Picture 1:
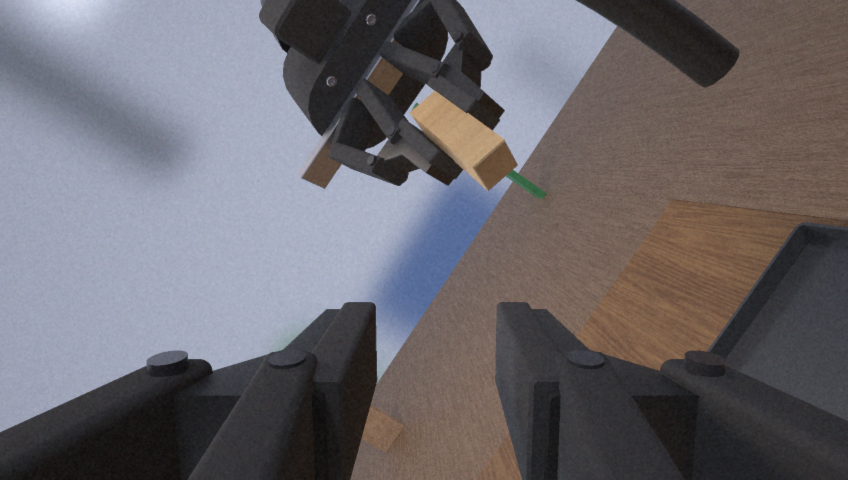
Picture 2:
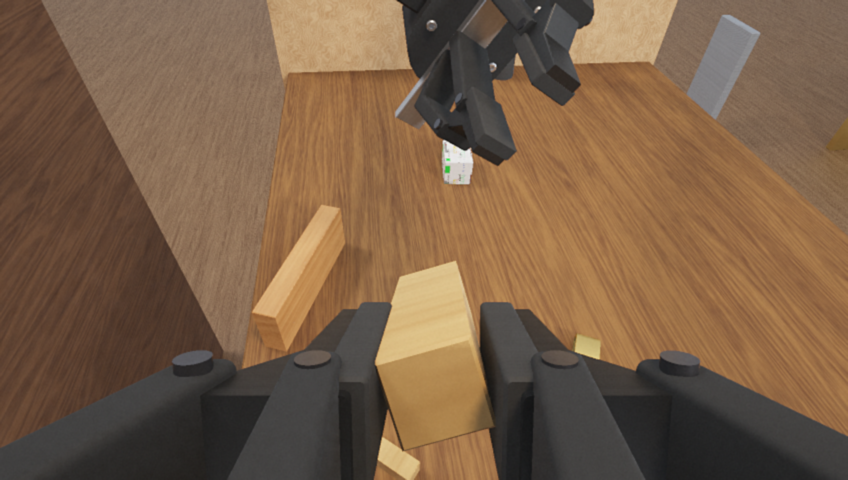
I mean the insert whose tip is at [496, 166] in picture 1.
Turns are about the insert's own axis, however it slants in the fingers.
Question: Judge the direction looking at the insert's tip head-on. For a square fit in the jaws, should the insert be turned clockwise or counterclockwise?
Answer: counterclockwise

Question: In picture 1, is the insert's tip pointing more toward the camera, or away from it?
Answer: toward
